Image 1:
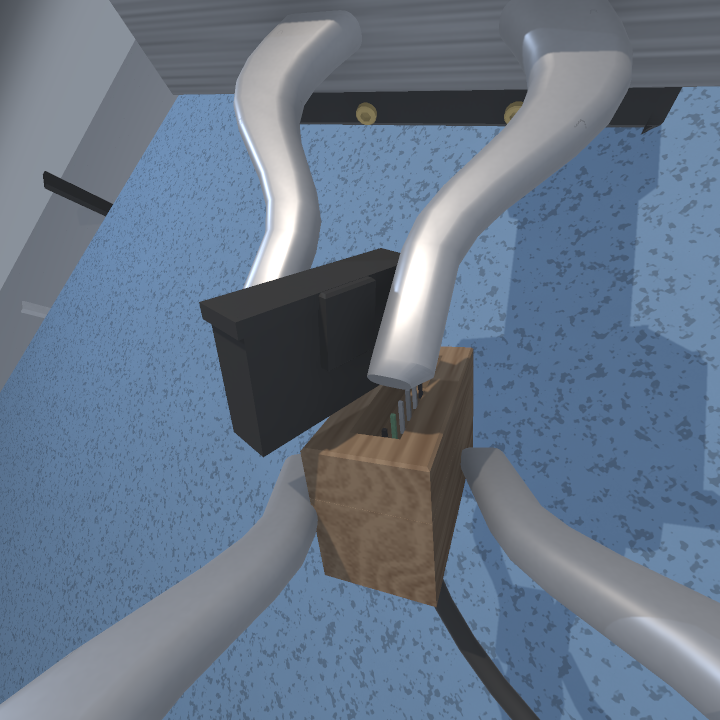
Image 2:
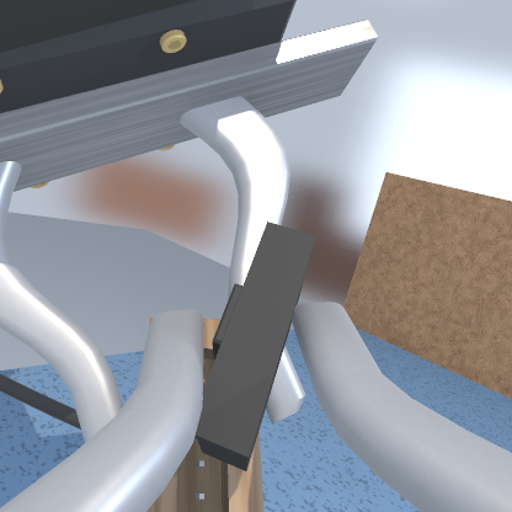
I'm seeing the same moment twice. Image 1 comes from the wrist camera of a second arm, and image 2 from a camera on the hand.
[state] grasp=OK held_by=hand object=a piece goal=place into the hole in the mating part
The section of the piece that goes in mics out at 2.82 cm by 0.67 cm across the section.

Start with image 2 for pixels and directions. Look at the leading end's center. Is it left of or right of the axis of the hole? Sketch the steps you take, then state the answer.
Leading end at (255, 367), hole at (202, 447)
Gap along the axis ≈ 3.1 mm
Pushed straight in, it lands at (251, 371)
Its miss has a component of 50.3 px right
Scale that way ≈ 6.34 px/mm
Offset = 50.3 / 6.34 = 7.9 mm
=> Right
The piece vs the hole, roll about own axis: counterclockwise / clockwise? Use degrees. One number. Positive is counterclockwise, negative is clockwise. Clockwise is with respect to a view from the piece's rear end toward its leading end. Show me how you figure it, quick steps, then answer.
Across its leading end, its midline runs from (235, 360) to (275, 375)
Matched to the hole, that would run from (233, 368) to (276, 367)
So it's rolled about 22° clockwise
=> -22
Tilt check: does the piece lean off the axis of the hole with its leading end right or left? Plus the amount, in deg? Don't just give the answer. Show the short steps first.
Leading end at (255, 367)
10 mm back along its center line: (257, 346)
If it were straight, that would be at (268, 352)
The difference has a component of 11.1 px left
At about 7.0 px/mm, that's 11.1 / 7.0 = 1.6 mm
Its rear end leans asin(1.6 / 10) = 9° that way, so its leading end points right
=> Right, 9°
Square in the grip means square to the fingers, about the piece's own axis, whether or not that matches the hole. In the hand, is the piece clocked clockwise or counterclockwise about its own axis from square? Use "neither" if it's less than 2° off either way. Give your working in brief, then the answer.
Across its leading end, its midline runs from (235, 360) to (275, 375)
Square in the fingers, that would run from (234, 369) to (276, 366)
So it's rolled about 24° clockwise
=> Clockwise
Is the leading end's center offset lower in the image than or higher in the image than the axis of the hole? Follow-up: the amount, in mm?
Higher, 11.0 mm
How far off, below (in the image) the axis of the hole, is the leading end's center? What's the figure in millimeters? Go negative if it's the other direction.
-11.0
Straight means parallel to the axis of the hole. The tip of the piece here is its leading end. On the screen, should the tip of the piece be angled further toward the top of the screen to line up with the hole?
Yes
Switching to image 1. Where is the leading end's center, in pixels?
(329, 398)
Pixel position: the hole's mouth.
(403, 387)
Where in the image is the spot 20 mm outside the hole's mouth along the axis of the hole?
(394, 267)
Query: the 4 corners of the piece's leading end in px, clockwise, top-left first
(234, 433), (375, 355), (405, 370), (263, 459)
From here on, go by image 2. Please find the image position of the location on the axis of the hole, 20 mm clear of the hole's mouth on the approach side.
(220, 434)
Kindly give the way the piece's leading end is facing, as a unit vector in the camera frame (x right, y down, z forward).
[0.05, 0.59, 0.81]
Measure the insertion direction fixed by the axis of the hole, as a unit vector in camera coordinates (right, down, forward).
[-0.11, 0.51, 0.85]
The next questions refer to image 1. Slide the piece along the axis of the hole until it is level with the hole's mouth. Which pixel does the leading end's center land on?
(332, 416)
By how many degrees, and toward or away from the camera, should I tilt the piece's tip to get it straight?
9 degrees, toward the camera.
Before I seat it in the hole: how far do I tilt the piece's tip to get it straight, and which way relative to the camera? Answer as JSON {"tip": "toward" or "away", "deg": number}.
{"tip": "toward", "deg": 9}
